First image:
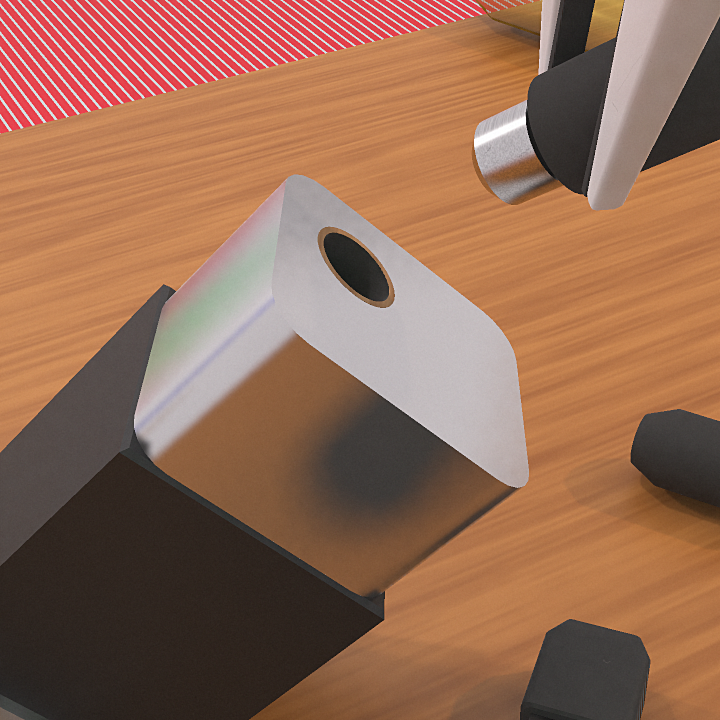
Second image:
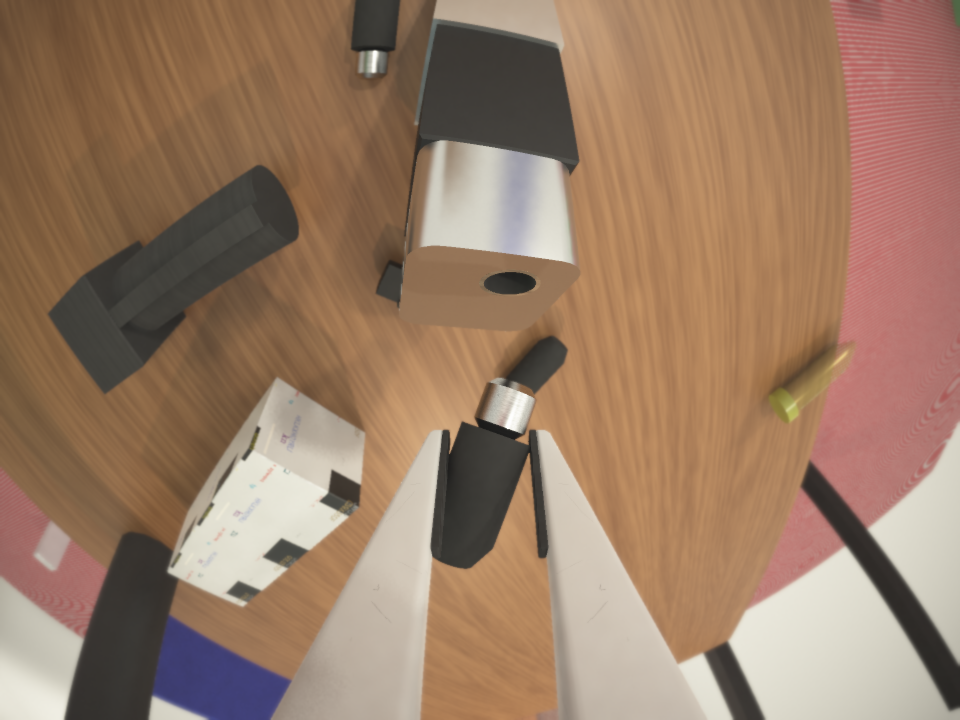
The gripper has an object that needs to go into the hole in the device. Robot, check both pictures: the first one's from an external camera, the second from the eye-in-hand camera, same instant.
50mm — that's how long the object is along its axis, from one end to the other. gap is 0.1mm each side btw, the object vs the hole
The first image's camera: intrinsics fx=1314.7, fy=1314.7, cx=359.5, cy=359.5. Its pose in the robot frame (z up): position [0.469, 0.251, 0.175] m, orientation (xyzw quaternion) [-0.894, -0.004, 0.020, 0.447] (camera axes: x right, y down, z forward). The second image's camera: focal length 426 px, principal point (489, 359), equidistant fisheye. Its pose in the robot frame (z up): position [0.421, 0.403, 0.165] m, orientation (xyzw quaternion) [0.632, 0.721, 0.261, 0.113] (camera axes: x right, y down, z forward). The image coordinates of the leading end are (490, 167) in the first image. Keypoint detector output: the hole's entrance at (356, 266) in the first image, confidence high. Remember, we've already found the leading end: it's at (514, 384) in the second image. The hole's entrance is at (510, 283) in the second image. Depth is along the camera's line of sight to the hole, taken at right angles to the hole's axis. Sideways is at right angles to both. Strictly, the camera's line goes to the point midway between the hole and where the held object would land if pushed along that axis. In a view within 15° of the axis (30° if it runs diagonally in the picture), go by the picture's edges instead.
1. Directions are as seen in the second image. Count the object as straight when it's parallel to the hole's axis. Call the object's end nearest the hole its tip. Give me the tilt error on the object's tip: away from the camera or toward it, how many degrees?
Toward the camera, 4°
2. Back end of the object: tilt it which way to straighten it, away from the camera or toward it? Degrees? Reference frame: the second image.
Toward the camera, 4°
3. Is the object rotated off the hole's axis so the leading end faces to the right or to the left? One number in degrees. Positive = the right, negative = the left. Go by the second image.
20
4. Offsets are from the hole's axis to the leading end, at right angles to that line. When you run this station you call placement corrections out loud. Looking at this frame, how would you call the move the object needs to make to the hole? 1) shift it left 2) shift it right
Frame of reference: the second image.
1
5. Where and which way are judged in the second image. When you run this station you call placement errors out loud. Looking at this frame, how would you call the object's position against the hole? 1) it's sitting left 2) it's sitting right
2
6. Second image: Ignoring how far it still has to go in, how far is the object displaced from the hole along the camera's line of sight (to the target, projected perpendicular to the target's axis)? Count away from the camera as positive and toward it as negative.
+4.4 mm
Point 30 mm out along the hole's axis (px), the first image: (484, 147)
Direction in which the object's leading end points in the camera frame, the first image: [-0.74, 0.27, 0.61]
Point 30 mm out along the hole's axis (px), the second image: (511, 390)
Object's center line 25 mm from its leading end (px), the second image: (482, 472)
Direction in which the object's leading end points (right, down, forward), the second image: [0.34, -0.93, 0.16]
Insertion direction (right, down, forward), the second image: [0.00, -0.96, 0.27]
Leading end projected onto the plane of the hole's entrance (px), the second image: (512, 290)
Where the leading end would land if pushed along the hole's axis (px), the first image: (374, 274)
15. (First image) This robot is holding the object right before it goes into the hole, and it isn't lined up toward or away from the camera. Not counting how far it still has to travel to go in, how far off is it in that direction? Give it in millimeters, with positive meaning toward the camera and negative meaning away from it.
-3.4 mm
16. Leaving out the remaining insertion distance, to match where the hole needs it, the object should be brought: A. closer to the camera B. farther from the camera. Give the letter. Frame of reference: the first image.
A
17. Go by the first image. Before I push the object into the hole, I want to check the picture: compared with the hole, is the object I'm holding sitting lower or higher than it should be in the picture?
lower
